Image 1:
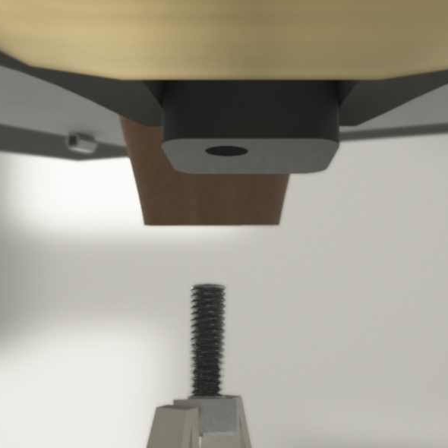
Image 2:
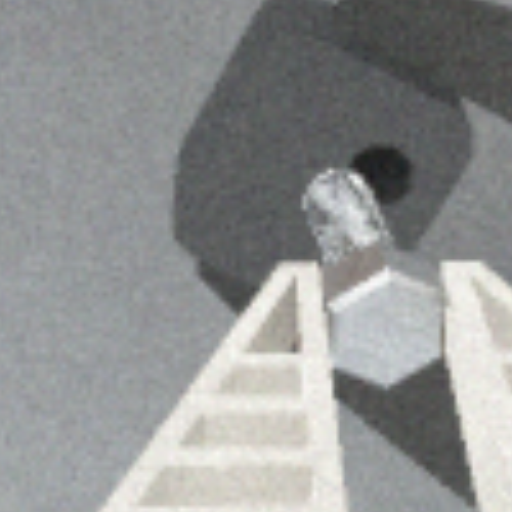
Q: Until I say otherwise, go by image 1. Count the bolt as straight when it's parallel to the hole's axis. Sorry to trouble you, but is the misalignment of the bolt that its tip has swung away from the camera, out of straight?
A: Yes
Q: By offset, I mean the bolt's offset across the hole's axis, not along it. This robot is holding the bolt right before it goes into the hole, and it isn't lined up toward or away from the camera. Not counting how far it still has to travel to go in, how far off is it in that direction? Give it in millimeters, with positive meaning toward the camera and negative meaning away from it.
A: -11 mm
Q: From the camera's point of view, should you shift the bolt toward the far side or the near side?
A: The near side
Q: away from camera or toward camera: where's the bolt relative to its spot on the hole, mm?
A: away from camera, 11 mm
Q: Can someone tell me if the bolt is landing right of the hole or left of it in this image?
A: It's landing left of it.
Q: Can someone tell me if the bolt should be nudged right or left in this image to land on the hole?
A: It should be nudged right.
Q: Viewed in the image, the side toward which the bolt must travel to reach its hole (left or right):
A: Right
